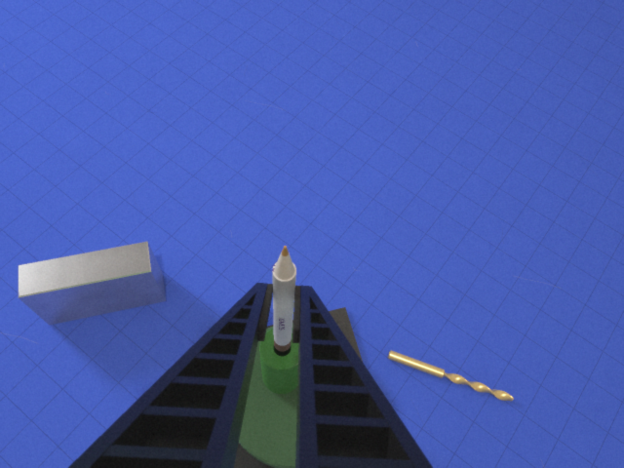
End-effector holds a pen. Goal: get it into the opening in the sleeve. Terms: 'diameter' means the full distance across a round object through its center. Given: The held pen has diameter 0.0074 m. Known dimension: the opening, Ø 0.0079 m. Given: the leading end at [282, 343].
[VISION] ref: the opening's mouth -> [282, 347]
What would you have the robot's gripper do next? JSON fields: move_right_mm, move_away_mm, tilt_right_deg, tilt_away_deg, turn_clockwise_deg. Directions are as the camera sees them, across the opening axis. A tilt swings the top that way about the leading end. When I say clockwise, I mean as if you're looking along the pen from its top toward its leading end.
{"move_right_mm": 0.0, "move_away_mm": 0.1, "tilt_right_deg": 0, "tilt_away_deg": 0, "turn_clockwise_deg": 0}
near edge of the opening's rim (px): [282, 356]
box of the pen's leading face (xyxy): [276, 337, 288, 349]
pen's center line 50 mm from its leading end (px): [283, 302]
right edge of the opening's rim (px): [291, 347]
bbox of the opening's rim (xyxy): [273, 338, 291, 356]
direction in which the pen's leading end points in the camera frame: [-0.06, 0.47, 0.88]
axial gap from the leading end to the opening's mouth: 6.1 mm
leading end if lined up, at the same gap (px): [282, 343]
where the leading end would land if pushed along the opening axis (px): [282, 347]
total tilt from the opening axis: 0°
